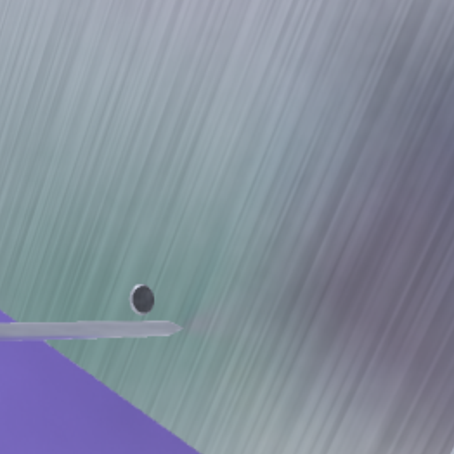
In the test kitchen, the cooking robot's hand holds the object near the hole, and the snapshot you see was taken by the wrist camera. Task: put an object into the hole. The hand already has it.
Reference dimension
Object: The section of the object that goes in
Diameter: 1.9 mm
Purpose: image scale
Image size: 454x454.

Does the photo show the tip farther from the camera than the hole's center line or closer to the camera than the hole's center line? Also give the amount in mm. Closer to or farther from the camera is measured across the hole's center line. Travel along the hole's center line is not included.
closer, 6.1 mm

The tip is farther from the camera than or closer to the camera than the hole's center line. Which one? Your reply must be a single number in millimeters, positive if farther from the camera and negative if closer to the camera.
-6.1

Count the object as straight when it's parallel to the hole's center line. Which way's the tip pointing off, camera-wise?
Toward the camera.

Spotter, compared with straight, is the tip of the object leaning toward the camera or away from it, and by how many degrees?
Toward the camera, 4°

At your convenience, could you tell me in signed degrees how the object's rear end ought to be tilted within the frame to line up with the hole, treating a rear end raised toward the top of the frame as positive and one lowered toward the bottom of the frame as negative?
-3°

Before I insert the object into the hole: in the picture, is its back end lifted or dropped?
Lifted
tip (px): (181, 327)
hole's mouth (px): (141, 299)
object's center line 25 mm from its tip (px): (27, 331)
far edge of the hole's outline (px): (131, 300)
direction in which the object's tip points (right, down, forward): [0.61, 0.01, 0.79]
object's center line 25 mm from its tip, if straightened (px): (41, 344)
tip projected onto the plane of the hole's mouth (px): (182, 327)
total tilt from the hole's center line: 6 degrees
